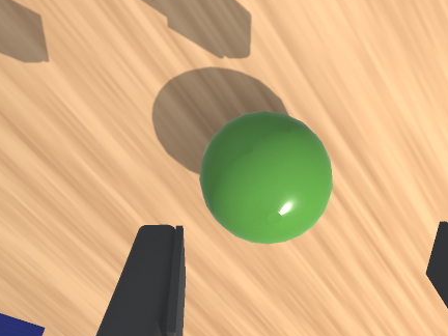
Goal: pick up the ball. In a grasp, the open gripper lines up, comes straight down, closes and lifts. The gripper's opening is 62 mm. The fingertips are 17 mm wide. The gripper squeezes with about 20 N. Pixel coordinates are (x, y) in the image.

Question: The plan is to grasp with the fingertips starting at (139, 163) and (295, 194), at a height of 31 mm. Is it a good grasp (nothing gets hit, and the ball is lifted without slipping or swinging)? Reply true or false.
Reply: false
